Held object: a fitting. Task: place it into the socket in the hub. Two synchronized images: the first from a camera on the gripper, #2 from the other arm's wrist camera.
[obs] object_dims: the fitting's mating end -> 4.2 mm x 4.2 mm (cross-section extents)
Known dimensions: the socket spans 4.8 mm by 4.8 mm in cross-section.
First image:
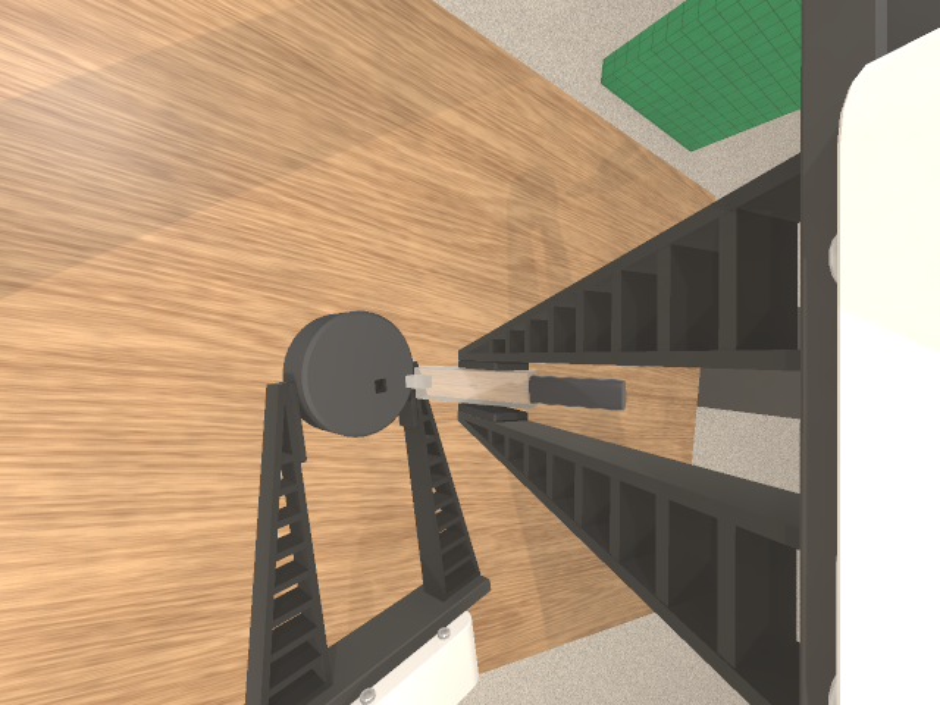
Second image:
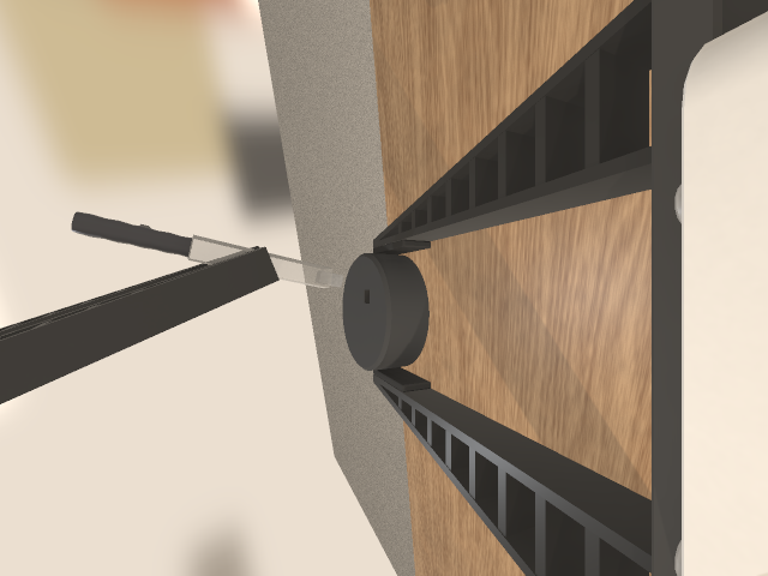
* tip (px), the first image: (409, 380)
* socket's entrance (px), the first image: (381, 385)
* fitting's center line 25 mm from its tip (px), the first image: (468, 384)
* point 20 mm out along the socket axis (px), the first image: (415, 389)
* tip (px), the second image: (340, 281)
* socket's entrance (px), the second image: (366, 296)
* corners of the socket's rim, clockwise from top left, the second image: (364, 289), (369, 290), (369, 303), (364, 302)
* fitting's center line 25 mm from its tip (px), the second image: (269, 265)
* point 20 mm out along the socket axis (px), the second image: (313, 297)
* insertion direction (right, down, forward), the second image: [0.89, 0.00, 0.45]
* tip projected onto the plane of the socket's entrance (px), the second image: (365, 281)
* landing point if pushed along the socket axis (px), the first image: (393, 379)
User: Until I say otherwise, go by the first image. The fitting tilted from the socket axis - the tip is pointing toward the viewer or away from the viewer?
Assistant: toward
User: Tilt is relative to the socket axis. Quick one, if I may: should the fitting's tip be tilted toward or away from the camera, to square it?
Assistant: Away
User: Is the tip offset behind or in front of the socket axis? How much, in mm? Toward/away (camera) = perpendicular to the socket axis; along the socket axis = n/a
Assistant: 5 mm behind
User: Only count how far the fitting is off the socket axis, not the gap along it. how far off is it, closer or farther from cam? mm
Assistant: farther, 5 mm
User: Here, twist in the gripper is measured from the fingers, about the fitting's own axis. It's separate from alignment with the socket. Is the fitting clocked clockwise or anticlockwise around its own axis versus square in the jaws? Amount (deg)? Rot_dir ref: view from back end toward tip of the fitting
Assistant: Hard to tell from this view: probably between 9° clockwise and 21° anticlockwise. A closer look or another angle would help.
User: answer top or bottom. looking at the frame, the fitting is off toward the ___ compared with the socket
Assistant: top
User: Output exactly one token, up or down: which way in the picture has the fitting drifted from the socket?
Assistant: up
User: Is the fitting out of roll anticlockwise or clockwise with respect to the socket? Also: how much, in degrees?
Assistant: Unclear from this view: probably between 13° clockwise and 17° anticlockwise. A closer look or another angle would help.
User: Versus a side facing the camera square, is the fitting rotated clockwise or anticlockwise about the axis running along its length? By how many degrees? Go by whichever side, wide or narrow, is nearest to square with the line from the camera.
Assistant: Hard to tell from this view: somewhere between 16° clockwise and 20° anticlockwise. I'd look again from closer, or from another side.
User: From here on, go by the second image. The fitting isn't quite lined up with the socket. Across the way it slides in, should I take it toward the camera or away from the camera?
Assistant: toward
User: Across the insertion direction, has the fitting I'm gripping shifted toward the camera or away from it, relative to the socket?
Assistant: It has shifted away from the camera.
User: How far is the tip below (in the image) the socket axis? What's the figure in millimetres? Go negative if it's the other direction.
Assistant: -5
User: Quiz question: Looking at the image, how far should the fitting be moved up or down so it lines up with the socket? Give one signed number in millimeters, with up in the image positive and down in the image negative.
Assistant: -5 mm
